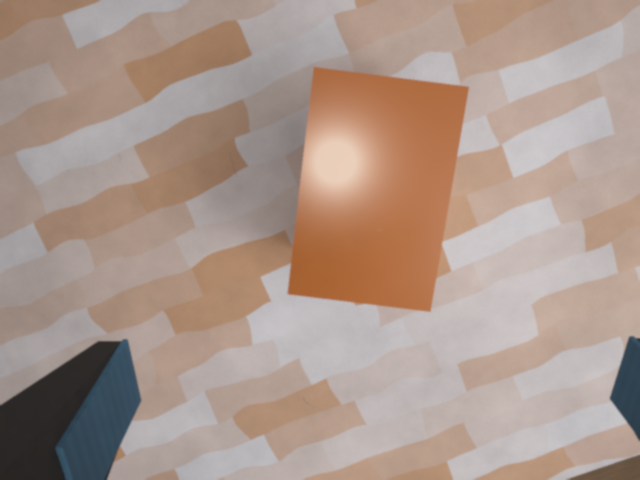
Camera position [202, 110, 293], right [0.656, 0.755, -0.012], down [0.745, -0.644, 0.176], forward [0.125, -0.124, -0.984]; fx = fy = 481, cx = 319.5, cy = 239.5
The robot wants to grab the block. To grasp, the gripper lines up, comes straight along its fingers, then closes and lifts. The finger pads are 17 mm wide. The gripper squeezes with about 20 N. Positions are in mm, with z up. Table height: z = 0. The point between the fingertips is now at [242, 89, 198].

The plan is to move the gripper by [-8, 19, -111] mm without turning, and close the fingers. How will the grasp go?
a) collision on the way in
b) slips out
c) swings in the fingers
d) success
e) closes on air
d

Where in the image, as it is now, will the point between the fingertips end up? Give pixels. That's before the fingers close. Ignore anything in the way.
[370, 216]

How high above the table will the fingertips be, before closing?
87 mm
